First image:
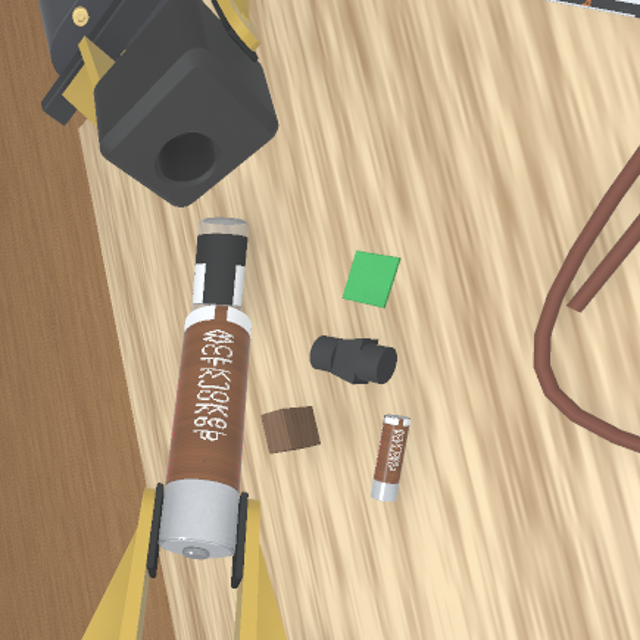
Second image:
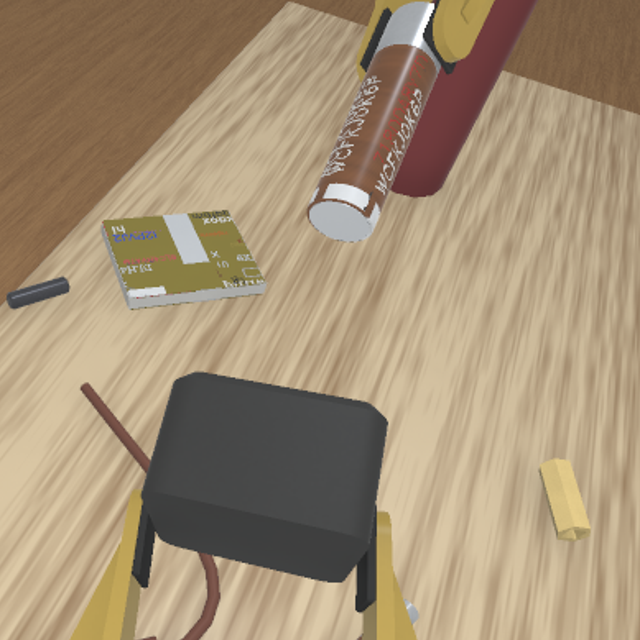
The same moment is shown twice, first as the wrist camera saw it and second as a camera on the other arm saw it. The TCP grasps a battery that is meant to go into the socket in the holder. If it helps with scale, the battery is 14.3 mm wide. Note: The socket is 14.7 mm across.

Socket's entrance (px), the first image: (187, 161)
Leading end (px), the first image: (218, 323)
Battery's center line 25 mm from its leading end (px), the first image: (208, 427)
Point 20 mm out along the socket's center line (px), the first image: (199, 222)
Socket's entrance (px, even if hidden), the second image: (293, 433)
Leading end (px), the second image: (338, 222)
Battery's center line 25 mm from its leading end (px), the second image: (380, 123)
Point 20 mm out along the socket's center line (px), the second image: (313, 340)
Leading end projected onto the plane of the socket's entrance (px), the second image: (294, 433)
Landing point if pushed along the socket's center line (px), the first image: (187, 161)

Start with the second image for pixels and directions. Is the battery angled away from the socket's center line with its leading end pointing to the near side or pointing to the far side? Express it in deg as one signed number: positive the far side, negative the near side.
9

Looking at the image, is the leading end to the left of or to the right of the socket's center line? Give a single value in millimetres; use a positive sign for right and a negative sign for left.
0.1

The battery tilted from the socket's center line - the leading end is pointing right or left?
Left

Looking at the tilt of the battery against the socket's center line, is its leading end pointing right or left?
Left
